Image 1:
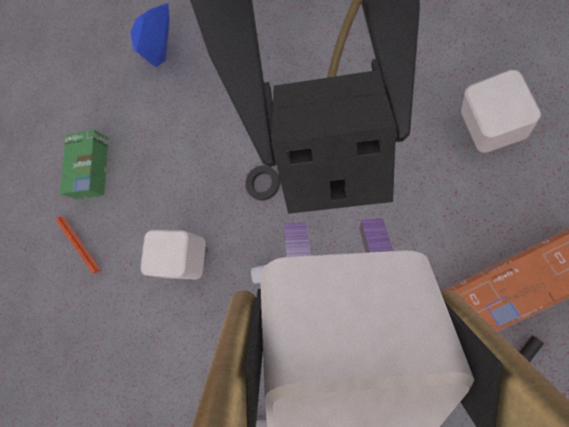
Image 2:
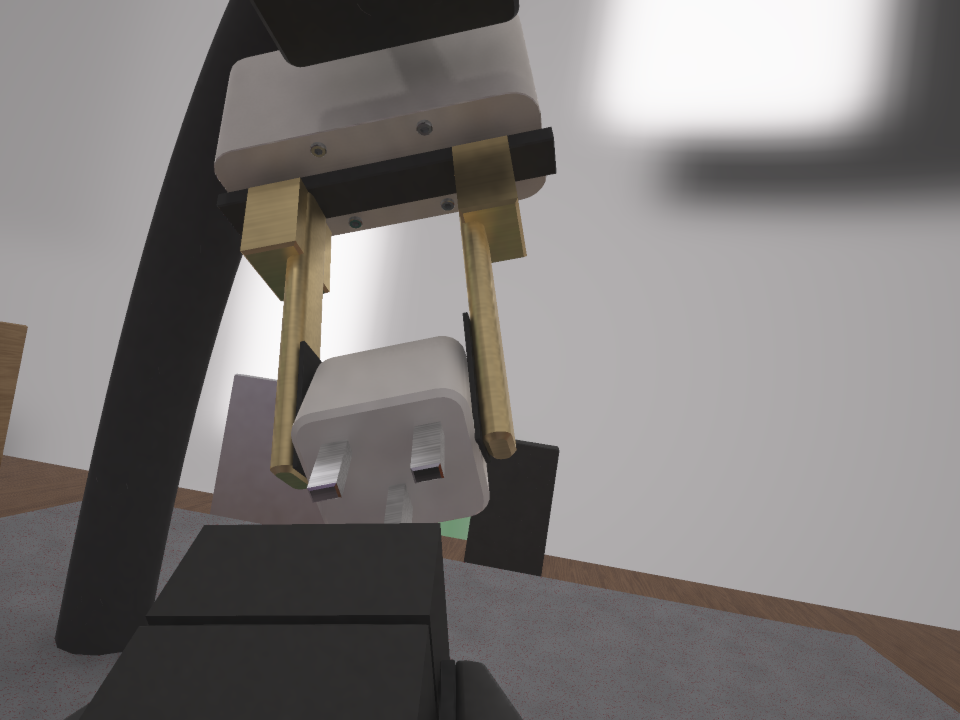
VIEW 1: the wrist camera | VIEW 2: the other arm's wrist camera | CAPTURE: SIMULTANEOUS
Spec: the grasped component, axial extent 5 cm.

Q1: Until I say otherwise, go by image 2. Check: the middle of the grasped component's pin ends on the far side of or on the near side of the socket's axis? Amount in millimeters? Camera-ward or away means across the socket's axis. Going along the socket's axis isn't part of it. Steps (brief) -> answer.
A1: Image 2: tip at x=387, y=519, socket at x=334, y=599
Image 1: tip at x=330, y=245, socket at x=336, y=174
Let g be the gap along the axis, d the offset away from image 2's camera, and s the offset to the right in image 2
s ≈ 5.7 mm
In image 2 it looks 17.7 mm out along the axis: 0.75 g - 0.66 d + 0.02 s = 17.7
In image 1 it looks 20.9 mm out along the axis: 0.67 g + 0.71 d + 0.21 s = 20.9
Solving: g = 26.2 mm, d = 3.1 mm
Answer: far side, 3.1 mm

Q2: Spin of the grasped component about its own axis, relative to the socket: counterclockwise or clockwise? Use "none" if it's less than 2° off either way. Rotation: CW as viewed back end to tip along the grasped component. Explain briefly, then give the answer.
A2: Across its tip, its midline runs from x=323, y=531 to x=451, y=507
Matched to the socket, that would run from x=320, y=523 to x=453, y=515
So it's rolled about 9° clockwise
Answer: clockwise

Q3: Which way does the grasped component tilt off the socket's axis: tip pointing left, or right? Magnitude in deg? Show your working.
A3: Tip at x=387, y=519
50 mm back along its center line: x=402, y=403
If it were straight, that would be at x=414, y=404
The difference has a component of 12.2 px left
At about 3.47 px/mm, that's 12.2 / 3.47 = 3.5 mm
Its back end leans asin(3.5 / 50) = 4° that way, so its tip points right
Answer: right, 4°

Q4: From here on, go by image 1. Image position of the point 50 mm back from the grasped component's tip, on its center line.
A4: x=362, y=419

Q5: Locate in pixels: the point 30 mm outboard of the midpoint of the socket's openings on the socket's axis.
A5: x=345, y=244

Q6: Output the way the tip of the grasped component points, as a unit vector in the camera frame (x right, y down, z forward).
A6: [-0.07, -0.72, 0.69]

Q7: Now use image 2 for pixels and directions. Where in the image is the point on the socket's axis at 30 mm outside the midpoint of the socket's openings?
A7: x=367, y=491

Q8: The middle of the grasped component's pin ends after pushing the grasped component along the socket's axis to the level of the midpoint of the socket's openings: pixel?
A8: x=363, y=618

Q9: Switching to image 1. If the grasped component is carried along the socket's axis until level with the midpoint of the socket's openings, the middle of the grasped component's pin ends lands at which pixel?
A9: x=324, y=186
